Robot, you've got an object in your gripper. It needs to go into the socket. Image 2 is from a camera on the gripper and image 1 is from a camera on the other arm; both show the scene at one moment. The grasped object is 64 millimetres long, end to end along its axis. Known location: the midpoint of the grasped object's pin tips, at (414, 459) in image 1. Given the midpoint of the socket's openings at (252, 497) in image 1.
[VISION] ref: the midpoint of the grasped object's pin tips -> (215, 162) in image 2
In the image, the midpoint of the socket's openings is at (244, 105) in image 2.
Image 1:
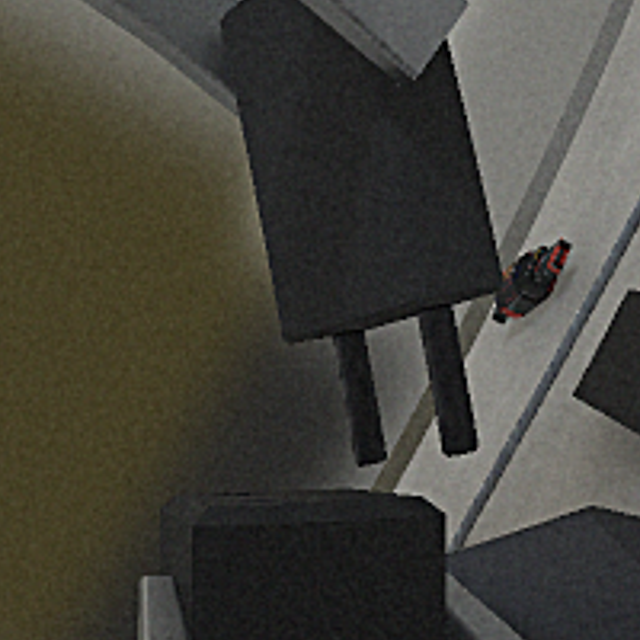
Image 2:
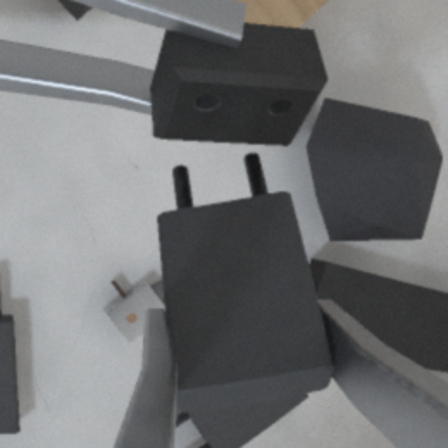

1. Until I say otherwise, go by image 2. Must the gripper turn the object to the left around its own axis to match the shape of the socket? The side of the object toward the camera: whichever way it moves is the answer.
No

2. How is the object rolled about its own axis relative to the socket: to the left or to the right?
Left

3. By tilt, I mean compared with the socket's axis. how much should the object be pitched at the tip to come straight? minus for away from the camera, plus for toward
+9°

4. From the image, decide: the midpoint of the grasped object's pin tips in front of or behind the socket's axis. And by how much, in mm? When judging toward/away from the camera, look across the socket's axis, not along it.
Behind, 18 mm

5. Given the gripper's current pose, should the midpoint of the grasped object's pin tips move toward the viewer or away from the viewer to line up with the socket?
Toward

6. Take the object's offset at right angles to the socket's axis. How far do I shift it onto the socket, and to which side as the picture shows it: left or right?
9 mm to the right

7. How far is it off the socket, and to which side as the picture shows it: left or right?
9 mm to the left

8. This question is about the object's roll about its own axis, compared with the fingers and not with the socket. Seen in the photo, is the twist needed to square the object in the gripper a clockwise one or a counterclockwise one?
It's a clockwise twist.

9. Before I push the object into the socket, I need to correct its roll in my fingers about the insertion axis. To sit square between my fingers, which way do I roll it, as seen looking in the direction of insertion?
Clockwise

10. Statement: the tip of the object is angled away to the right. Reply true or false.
false

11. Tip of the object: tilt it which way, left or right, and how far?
3° to the right
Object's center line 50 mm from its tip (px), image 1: (335, 71)
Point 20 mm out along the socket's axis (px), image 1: (250, 335)
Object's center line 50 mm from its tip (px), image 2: (245, 335)
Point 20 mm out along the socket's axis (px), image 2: (256, 176)
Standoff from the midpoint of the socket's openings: 4 mm
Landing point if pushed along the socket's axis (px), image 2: (214, 150)
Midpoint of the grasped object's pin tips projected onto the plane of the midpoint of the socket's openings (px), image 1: (415, 490)
